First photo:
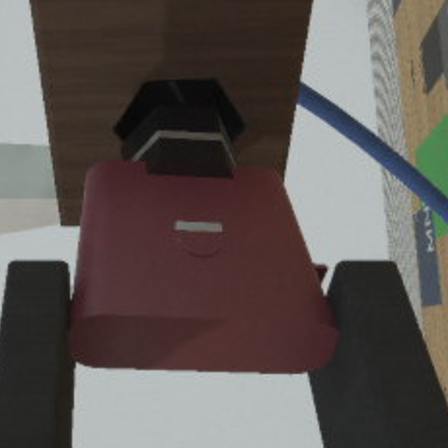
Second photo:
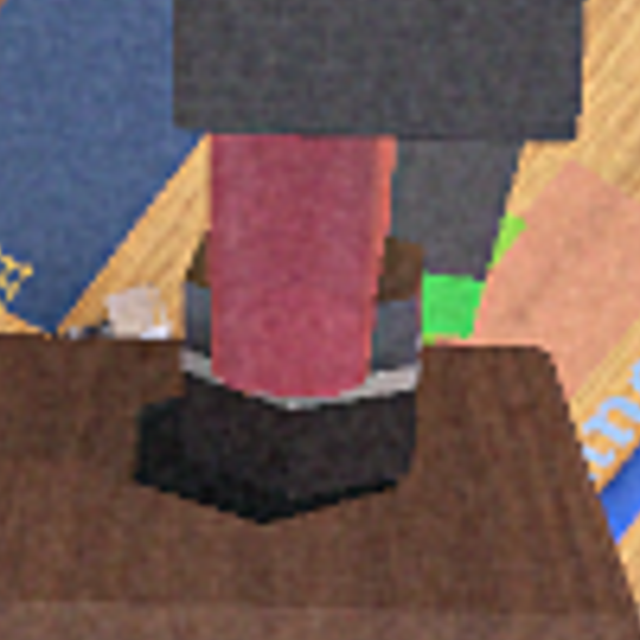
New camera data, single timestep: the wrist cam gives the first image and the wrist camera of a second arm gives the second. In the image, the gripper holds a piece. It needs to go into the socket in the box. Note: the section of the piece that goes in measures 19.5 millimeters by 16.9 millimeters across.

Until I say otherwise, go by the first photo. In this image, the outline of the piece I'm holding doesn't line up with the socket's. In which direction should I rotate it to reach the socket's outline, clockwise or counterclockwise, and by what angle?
Counterclockwise, 7.4°.

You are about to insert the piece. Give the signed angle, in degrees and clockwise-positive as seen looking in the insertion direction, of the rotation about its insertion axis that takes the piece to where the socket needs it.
-7.4°

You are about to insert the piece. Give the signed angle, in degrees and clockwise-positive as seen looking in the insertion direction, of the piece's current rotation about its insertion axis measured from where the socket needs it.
+7.4°

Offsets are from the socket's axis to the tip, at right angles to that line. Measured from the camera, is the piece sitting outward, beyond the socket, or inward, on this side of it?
Outward

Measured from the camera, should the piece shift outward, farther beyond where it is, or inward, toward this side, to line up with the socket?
Inward

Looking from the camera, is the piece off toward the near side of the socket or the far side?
Far side
